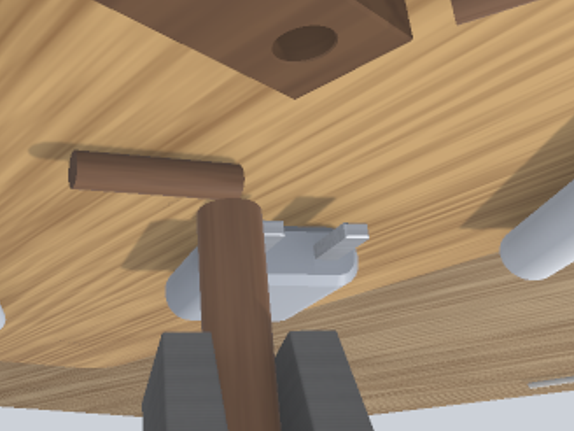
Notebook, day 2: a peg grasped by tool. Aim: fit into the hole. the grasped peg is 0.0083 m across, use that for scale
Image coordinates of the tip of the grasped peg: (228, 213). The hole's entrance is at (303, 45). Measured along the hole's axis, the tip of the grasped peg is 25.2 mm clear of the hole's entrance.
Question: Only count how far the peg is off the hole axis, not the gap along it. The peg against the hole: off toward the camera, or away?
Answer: toward the camera
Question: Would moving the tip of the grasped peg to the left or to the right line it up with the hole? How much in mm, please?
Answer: 12.4 mm right
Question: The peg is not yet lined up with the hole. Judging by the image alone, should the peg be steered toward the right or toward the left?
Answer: Toward the right
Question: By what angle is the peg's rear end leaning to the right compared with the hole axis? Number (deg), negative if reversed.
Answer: -1
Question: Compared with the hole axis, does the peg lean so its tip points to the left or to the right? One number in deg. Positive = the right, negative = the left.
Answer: +1
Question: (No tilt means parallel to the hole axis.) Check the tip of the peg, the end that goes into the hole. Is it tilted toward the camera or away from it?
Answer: Away from it
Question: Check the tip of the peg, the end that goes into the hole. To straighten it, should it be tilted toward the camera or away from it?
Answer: Toward the camera
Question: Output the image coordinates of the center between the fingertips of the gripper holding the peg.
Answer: (232, 369)
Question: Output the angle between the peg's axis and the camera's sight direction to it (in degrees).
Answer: 63
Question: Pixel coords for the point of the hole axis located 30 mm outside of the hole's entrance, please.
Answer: (334, 246)
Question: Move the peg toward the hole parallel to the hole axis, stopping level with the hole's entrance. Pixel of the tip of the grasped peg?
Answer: (211, 47)
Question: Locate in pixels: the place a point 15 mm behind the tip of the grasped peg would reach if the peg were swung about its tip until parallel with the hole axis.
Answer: (240, 326)
